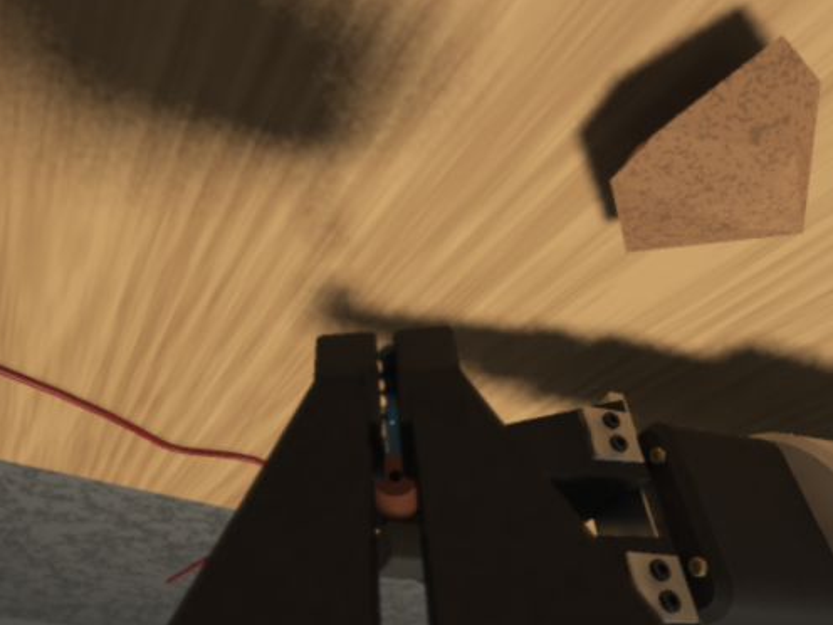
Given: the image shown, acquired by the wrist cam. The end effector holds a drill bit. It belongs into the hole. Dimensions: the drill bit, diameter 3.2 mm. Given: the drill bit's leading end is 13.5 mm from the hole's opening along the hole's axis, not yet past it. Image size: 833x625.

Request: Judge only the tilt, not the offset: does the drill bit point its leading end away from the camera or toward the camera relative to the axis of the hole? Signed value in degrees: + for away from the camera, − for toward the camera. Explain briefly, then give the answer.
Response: If it were straight, the drill bit would be seen about 29° from end-on
It's seen about 16° from end-on
Its tail end leans 29 - 16 = 13° toward the camera, so its leading end points away from the camera
Final answer: +13

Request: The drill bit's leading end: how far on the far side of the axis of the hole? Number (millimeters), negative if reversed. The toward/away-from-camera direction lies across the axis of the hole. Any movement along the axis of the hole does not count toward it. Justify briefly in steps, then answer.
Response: Leading end at (393, 449), hole at (395, 475)
Gap along the axis ≈ 13.5 mm
Pushed straight in, it lands at (395, 476)
Its miss has a component of 0.3 px toward the camera
Scale that way ≈ 3.64 px/mm
Offset = 0.3 / 3.64 = 0.1 mm
Final answer: -0.1

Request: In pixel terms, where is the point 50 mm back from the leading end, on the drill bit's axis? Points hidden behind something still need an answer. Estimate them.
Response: (385, 362)

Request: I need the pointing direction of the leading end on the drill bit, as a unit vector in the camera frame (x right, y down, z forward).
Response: [0.05, 0.41, 0.91]
